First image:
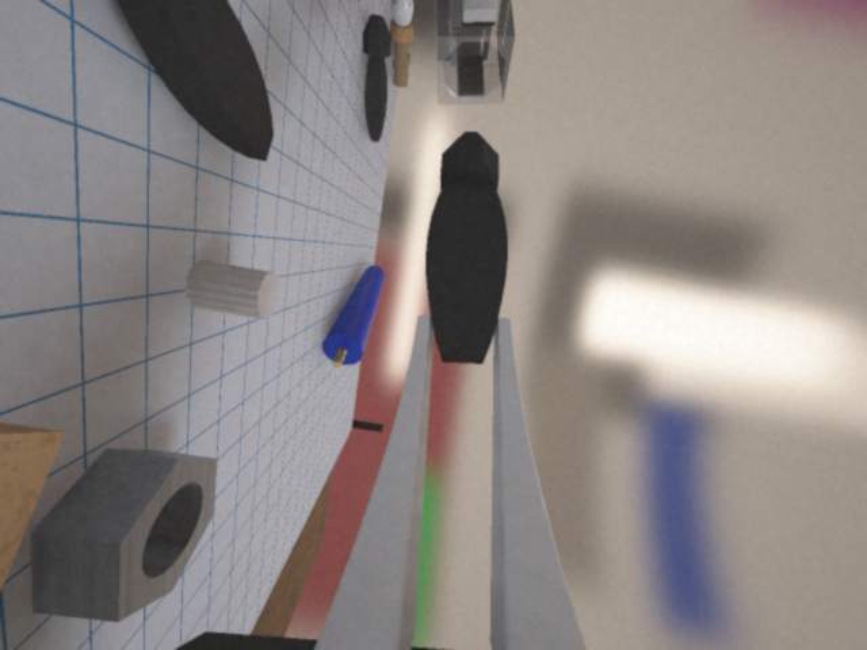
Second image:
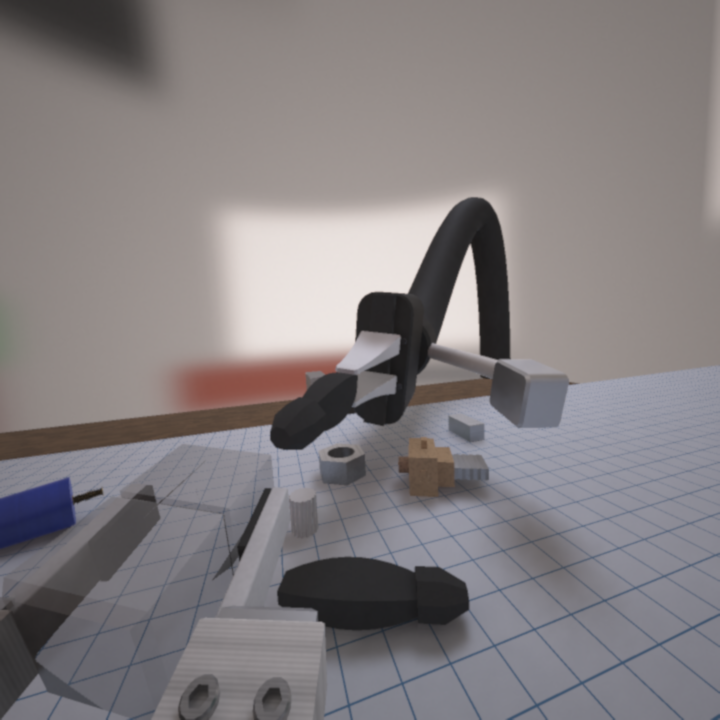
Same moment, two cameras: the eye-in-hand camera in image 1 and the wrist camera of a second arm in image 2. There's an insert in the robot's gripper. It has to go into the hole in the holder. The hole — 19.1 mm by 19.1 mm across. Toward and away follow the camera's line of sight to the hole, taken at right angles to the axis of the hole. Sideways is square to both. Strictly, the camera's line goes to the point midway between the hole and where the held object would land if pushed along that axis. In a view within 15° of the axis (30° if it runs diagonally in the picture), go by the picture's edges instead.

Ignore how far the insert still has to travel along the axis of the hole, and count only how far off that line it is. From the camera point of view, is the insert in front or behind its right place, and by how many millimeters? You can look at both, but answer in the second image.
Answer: Behind, 1.7 mm
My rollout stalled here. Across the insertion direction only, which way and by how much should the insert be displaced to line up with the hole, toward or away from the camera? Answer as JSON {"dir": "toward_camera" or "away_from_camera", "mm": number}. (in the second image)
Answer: {"dir": "toward_camera", "mm": 1.7}
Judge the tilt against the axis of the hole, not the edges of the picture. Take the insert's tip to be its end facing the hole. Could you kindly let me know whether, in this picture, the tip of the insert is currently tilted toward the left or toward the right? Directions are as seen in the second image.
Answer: The tip is tilted toward the left.
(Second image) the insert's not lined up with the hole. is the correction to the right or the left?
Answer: to the left
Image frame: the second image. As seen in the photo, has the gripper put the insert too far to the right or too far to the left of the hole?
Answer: It has put it too far to the right.
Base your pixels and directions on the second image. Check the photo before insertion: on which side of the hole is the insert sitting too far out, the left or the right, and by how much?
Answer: The right, 1.4 mm
